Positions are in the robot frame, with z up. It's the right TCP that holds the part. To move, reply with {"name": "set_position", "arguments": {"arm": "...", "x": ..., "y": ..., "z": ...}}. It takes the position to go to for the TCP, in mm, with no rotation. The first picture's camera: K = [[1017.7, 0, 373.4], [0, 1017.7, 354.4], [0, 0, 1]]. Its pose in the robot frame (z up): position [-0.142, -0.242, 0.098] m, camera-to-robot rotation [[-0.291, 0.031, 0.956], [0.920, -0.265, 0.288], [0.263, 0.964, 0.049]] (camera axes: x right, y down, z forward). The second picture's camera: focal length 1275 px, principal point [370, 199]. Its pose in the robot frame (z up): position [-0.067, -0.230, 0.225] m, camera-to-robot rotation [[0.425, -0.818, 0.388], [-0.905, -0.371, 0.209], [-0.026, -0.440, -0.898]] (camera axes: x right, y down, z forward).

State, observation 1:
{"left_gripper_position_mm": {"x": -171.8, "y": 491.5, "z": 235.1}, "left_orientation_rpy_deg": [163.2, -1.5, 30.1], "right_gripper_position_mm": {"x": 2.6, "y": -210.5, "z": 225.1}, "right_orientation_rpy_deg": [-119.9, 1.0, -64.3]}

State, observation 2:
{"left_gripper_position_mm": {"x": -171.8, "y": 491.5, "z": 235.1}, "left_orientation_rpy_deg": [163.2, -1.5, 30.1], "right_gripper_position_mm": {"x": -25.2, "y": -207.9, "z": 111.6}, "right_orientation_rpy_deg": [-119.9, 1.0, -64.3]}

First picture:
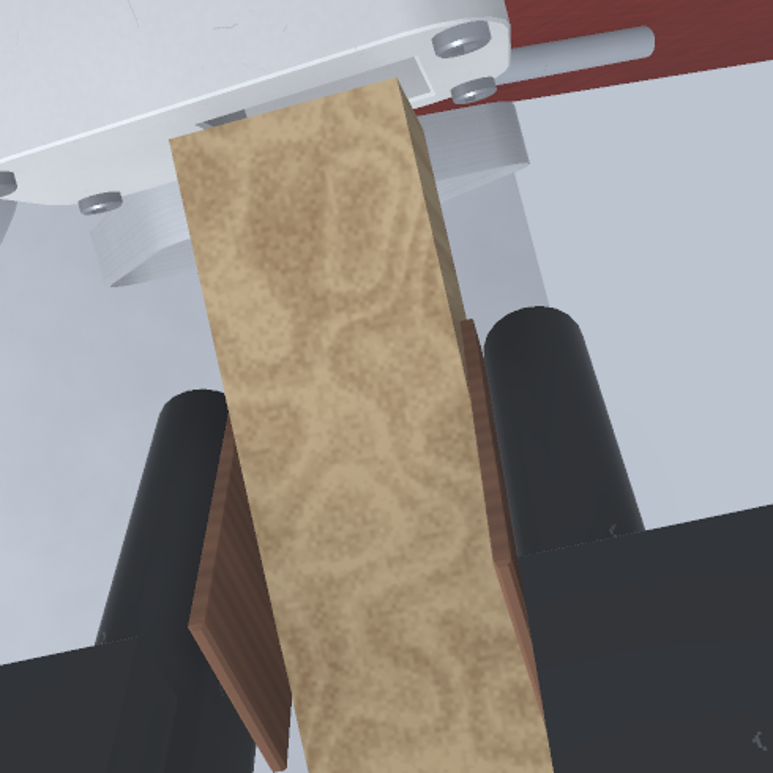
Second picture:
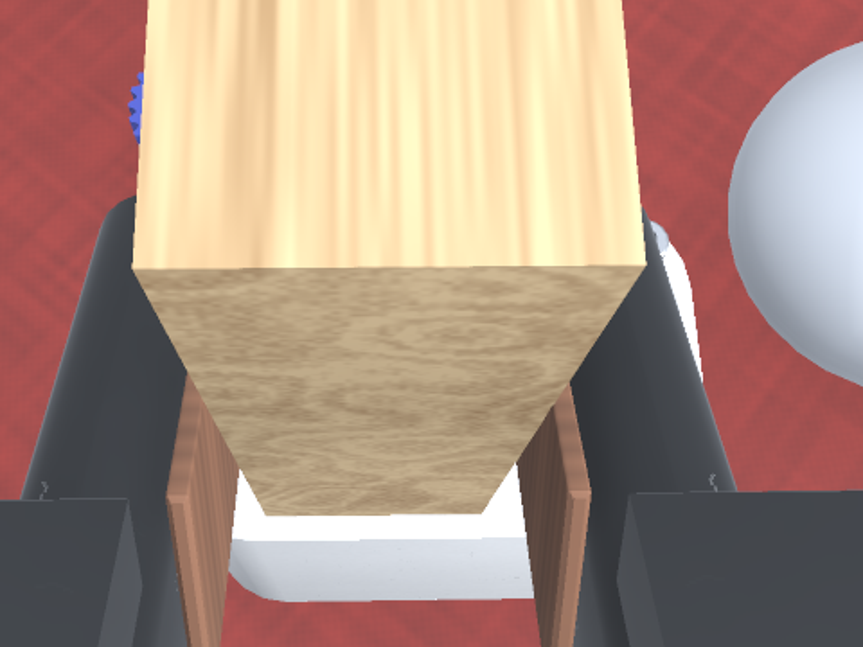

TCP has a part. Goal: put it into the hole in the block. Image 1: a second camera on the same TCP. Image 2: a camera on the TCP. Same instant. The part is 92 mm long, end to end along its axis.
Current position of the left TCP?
{"x": -171.8, "y": 491.5, "z": 235.1}
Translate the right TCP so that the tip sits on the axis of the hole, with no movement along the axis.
{"name": "set_position", "arguments": {"arm": "right", "x": -17.8, "y": -202.6, "z": 111.6}}
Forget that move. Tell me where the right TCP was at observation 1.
{"x": 2.6, "y": -210.5, "z": 225.1}
